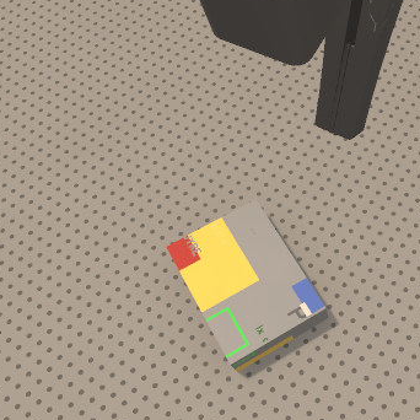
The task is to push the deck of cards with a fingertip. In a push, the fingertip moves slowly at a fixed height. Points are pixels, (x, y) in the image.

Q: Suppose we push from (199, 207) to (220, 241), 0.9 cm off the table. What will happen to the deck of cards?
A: It slides along with almost no turn.
